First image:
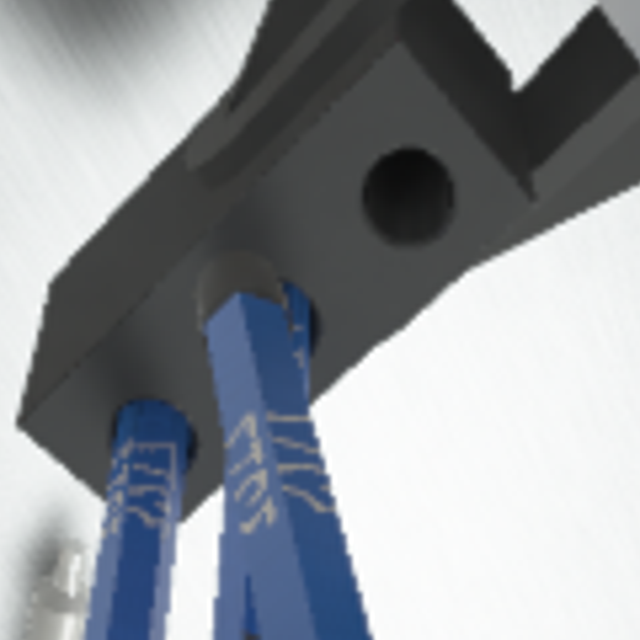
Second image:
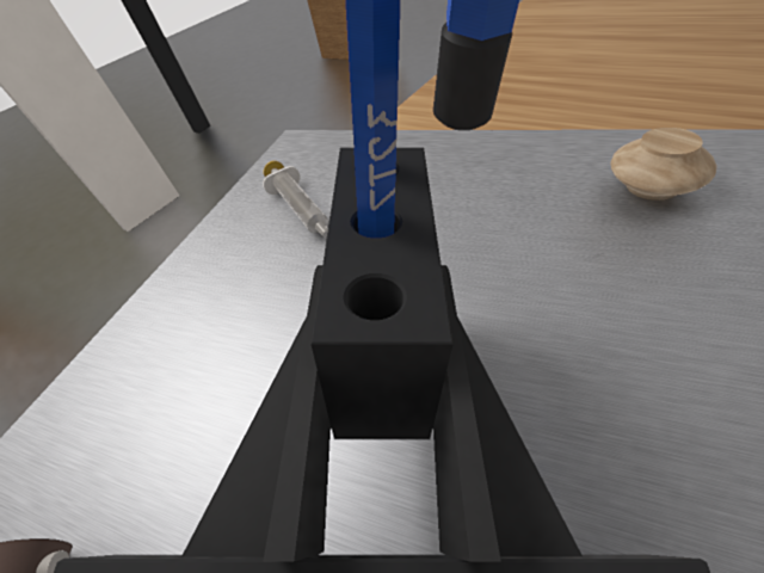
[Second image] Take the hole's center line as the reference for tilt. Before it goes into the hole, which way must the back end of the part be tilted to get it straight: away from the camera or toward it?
The back end must be tilted 9° away from the camera.

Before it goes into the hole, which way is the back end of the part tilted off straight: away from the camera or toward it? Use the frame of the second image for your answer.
The back end is tilted 9° toward the camera.

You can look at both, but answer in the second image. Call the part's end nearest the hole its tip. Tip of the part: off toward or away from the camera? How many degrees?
Away, 9°

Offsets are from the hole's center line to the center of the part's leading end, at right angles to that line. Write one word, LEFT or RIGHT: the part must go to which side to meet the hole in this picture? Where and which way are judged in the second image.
LEFT

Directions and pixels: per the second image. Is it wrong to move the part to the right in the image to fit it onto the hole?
Yes

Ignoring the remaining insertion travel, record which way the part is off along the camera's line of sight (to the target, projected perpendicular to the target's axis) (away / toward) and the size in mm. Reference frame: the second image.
Away, 15.3 mm

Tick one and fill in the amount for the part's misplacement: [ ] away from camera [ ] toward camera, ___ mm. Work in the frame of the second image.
Away from camera, 15.3 mm
